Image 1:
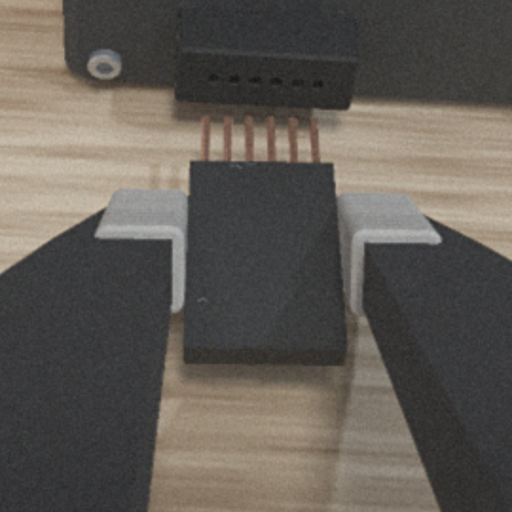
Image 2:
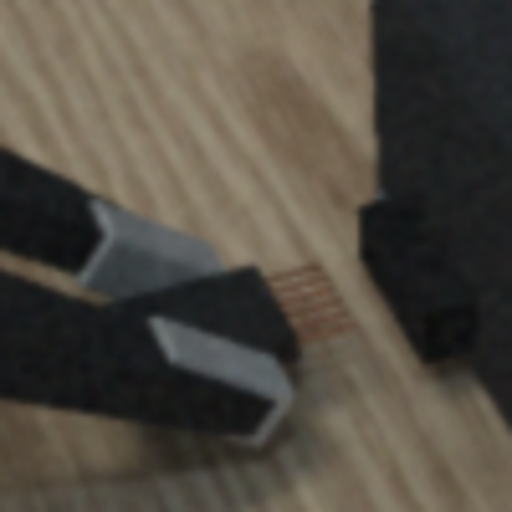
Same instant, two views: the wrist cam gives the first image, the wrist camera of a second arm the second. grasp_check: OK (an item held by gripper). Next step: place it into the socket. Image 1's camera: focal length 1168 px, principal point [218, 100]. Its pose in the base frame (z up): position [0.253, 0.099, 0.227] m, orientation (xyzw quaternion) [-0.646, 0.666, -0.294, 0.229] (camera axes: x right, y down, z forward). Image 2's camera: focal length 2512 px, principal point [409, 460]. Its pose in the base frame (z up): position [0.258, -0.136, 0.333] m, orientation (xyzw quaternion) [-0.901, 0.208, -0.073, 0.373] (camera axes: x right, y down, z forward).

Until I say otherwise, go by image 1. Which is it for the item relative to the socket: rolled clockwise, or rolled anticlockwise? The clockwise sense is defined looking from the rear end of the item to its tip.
anticlockwise
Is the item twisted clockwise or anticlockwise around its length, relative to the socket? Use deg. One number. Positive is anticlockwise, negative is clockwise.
3
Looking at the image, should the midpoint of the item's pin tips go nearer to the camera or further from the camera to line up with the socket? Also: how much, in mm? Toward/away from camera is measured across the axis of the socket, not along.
further, 0.1 mm
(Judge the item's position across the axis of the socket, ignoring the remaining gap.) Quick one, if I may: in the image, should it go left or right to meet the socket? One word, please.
right
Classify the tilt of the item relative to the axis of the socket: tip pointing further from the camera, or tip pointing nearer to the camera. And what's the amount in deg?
0 degrees
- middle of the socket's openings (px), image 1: [266, 82]
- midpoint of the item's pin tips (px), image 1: [259, 119]
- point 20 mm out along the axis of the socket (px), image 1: [269, 211]
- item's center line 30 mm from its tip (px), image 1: [264, 338]
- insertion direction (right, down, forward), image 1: [0.01, -0.72, 0.69]
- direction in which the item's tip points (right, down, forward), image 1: [0.01, -0.72, 0.69]
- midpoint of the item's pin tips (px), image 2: [338, 294]
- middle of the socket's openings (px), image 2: [388, 285]
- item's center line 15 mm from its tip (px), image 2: [223, 326]
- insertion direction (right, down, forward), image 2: [0.93, -0.28, 0.24]
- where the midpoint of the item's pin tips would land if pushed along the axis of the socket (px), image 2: [385, 281]
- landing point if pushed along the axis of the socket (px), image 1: [259, 81]
